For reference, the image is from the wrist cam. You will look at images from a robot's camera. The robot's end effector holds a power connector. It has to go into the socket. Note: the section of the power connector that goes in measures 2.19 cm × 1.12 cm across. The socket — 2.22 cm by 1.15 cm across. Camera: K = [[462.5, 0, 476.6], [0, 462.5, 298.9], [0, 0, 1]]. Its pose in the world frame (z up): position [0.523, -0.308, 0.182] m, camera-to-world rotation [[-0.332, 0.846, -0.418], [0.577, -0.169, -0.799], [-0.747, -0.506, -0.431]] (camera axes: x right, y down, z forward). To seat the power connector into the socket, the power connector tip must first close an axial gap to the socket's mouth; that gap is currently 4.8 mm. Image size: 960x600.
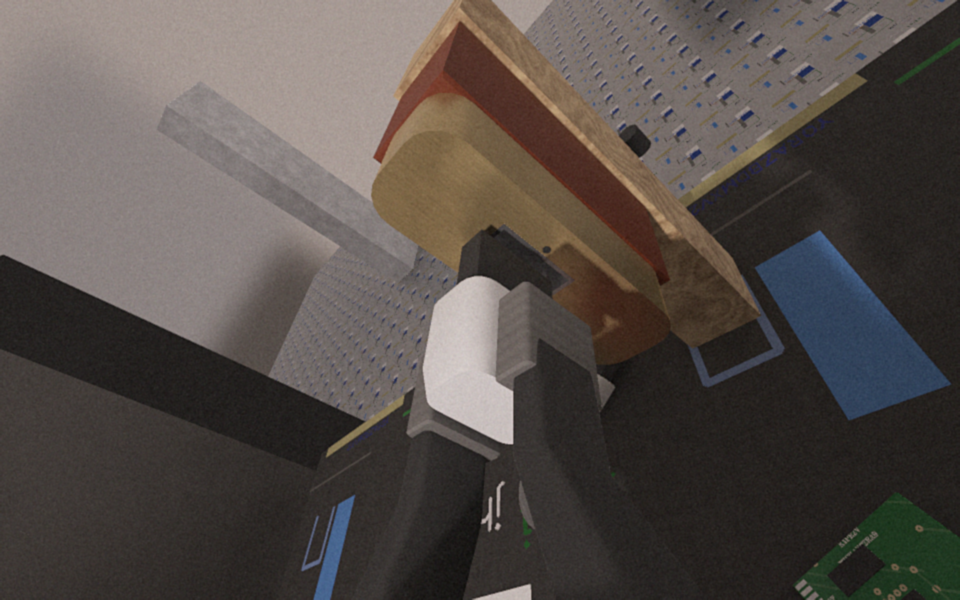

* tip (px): [501, 269]
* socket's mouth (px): [520, 268]
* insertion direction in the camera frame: [0.07, -0.70, 0.71]
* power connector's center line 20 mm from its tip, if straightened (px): [498, 334]
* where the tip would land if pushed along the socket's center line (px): [501, 256]
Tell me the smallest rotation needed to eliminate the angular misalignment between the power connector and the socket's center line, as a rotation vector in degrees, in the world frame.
[0, 0, 0]
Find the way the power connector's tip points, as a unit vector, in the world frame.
[-0.91, -0.41, 0.00]
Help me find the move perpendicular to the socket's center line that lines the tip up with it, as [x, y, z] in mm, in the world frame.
[-0.2, 0.4, -6.0]
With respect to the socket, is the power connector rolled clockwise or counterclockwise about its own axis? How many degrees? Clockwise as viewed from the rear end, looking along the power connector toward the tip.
counterclockwise, 1°
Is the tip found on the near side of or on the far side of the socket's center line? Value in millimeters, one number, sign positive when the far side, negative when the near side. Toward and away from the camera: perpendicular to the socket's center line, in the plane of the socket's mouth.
-3.8
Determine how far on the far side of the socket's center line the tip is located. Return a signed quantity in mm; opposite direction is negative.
-3.8
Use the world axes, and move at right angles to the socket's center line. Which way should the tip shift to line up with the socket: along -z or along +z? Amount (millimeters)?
-z, 6.0 mm
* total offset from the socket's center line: 6.0 mm
